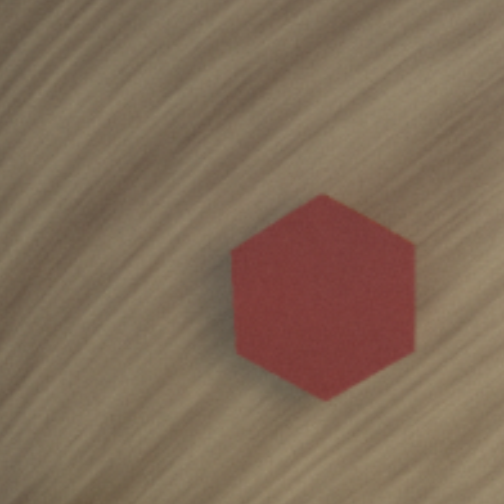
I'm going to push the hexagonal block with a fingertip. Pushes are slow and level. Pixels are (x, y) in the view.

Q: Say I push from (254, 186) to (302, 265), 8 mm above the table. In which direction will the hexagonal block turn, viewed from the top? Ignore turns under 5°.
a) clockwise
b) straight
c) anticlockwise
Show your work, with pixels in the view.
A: In the view, it goes mostly down.
The center of mass is at (324, 297).
The push's line passes through the center of mass.
Pushing down, through the center of mass, slides it with almost no turn.
Answer: b
